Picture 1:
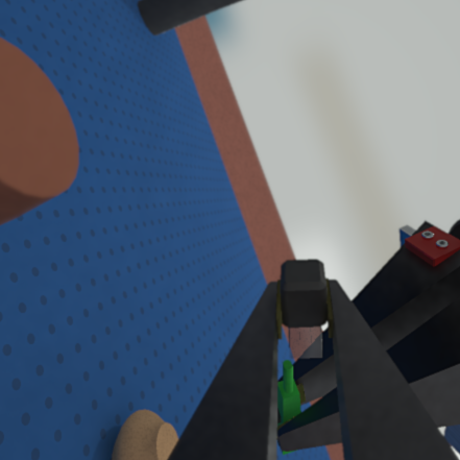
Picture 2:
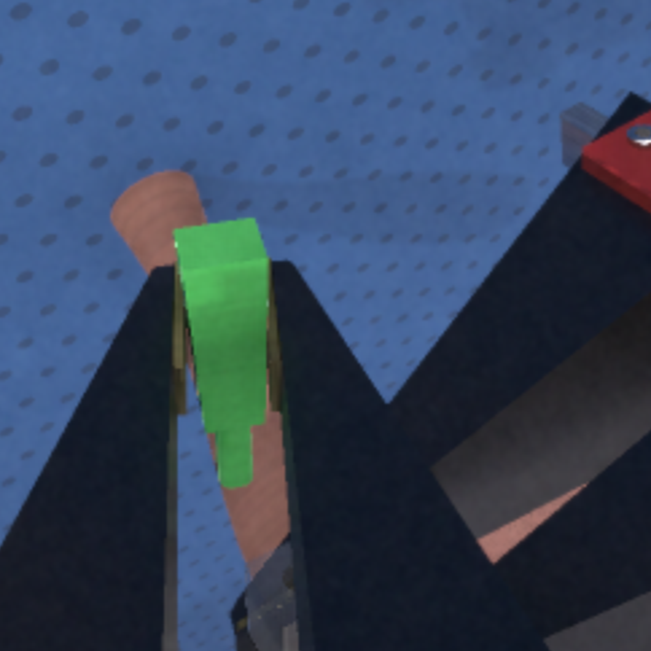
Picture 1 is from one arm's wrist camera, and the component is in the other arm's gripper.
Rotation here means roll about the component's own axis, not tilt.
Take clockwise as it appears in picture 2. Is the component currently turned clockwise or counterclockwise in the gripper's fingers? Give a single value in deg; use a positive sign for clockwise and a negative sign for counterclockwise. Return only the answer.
-8

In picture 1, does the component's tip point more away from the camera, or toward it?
toward

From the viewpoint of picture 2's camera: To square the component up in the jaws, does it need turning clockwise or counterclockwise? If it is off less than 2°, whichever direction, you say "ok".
clockwise

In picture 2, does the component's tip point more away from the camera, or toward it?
away
